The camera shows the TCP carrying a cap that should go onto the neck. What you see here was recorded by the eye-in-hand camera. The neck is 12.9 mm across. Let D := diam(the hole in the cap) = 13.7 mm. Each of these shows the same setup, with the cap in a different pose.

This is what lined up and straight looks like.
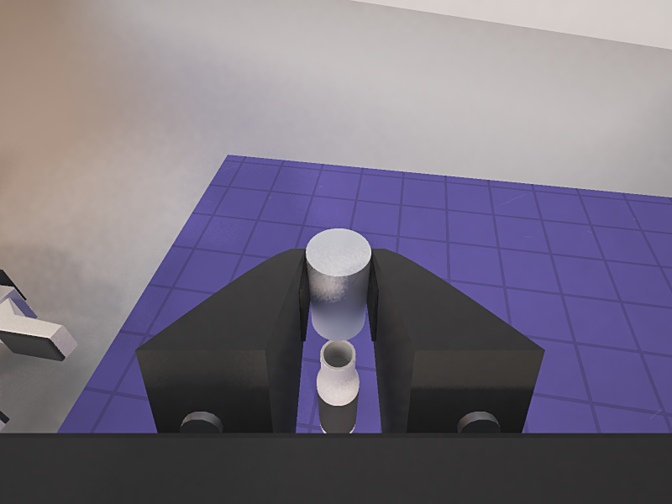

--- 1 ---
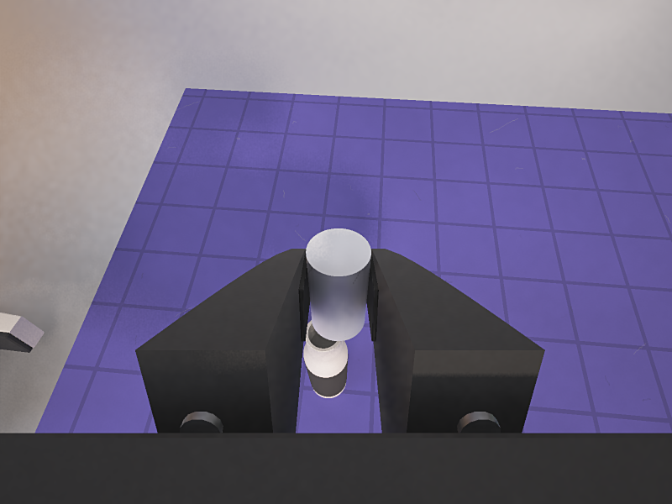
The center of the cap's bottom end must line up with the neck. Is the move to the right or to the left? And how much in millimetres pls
5.1 mm left

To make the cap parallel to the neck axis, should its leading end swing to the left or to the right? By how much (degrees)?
1° right

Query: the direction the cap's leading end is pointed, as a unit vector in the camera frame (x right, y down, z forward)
[0.00, 0.67, 0.74]

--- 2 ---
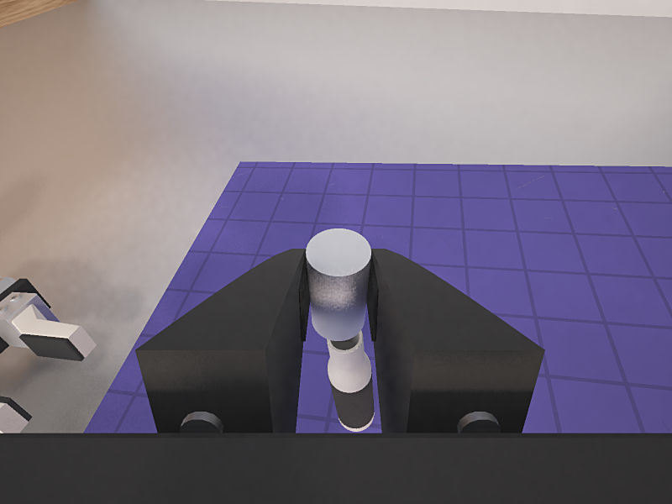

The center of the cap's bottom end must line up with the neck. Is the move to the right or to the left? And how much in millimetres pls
1.2 mm right

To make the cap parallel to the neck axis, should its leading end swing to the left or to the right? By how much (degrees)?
5° right

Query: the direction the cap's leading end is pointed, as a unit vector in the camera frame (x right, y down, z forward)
[0.00, 0.67, 0.74]

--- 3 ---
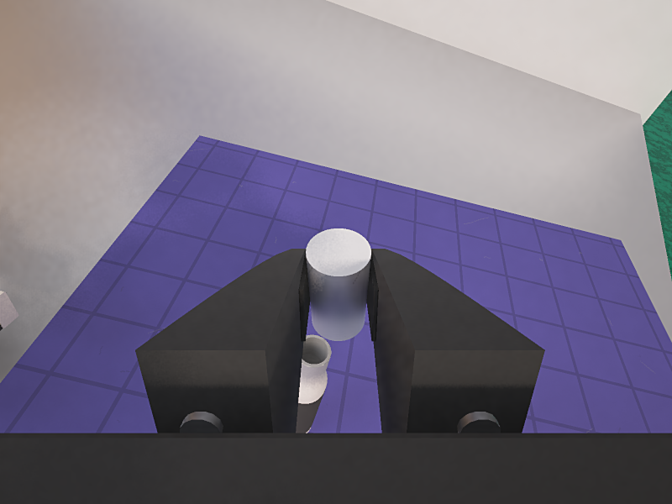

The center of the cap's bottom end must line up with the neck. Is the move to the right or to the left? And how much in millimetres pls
4.8 mm left

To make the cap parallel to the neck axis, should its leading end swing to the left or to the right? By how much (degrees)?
10° left

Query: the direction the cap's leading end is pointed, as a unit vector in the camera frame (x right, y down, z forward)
[0.00, 0.67, 0.74]

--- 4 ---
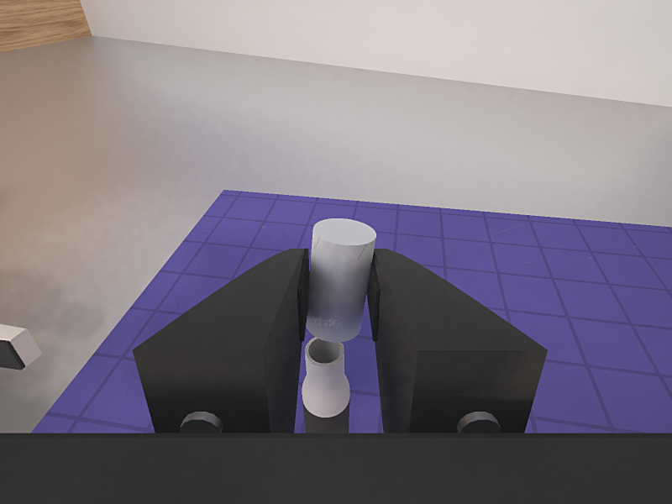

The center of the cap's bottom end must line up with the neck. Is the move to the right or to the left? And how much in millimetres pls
2.8 mm left

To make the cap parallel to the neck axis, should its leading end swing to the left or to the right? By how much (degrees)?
6° right

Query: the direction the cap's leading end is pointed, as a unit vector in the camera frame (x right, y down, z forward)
[-0.10, 0.88, 0.47]

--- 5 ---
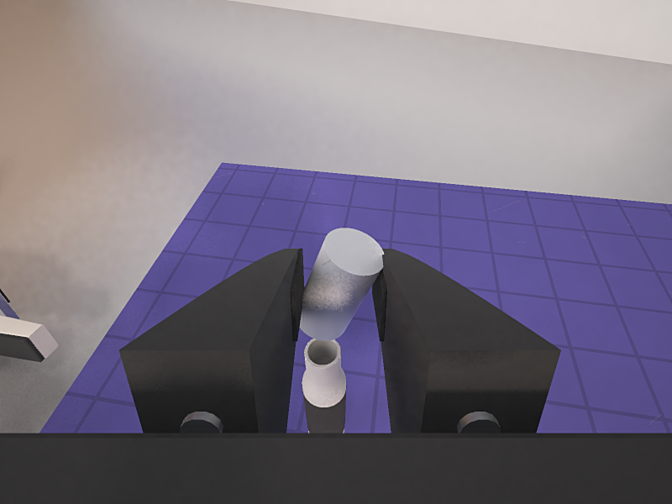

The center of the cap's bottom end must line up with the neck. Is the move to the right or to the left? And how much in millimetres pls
0.0 mm

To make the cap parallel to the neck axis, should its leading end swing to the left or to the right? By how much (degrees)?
18° right

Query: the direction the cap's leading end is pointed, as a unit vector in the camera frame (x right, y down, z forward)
[-0.31, 0.67, 0.68]

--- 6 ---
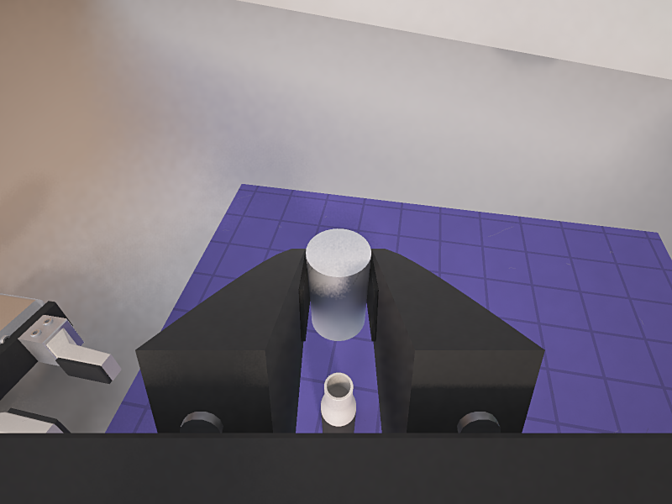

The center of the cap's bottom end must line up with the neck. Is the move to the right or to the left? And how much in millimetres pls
0.3 mm right

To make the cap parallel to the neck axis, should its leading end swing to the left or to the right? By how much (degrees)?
0°

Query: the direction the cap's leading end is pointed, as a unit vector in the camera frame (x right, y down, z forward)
[0.00, 0.66, 0.75]

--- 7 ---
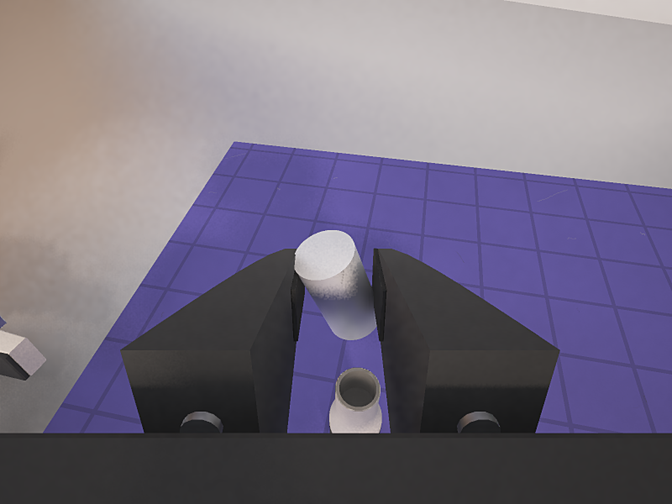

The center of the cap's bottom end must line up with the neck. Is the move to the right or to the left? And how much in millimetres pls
2.2 mm right

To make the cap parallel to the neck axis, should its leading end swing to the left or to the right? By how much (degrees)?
16° left

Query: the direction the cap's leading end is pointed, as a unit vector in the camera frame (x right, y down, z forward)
[0.29, 0.63, 0.72]
